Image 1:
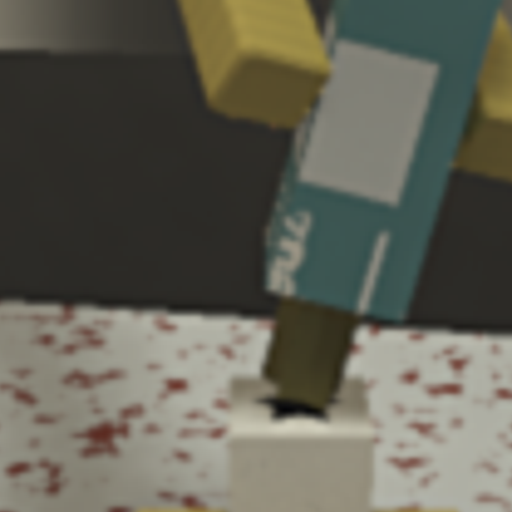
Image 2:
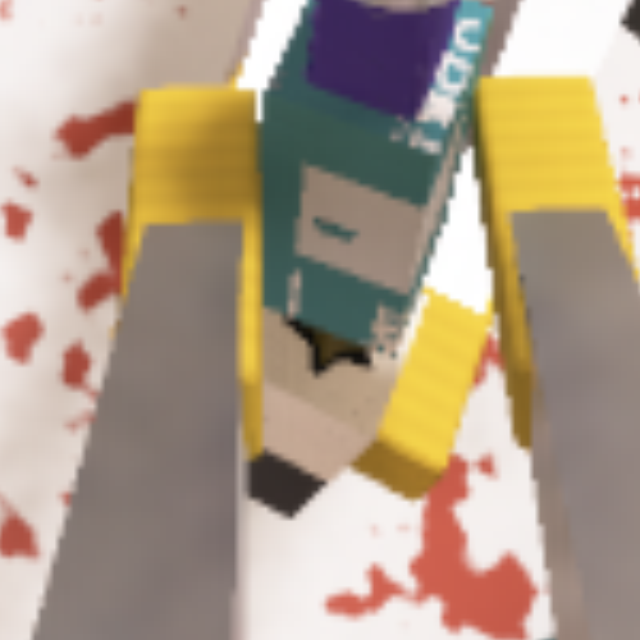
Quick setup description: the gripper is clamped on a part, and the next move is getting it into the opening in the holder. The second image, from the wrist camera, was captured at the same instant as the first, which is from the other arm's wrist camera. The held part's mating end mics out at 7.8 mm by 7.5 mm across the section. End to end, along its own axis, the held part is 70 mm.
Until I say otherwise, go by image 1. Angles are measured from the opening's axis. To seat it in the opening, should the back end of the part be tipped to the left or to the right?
left
